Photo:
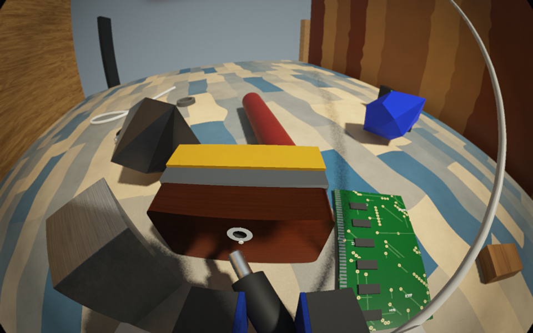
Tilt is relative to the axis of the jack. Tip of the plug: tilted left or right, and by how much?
Left by 31.0°
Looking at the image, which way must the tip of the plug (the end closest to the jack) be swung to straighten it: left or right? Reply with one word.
right
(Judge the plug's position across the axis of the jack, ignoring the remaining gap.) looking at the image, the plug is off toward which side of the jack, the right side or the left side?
the left side
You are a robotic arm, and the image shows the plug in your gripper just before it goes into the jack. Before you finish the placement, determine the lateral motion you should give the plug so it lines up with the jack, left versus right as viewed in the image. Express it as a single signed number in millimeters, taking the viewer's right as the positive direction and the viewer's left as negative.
+1.3 mm
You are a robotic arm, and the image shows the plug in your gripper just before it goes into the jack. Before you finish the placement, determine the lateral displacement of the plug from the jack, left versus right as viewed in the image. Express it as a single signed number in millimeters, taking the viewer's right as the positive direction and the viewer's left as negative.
-1.3 mm
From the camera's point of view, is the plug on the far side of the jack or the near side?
The near side
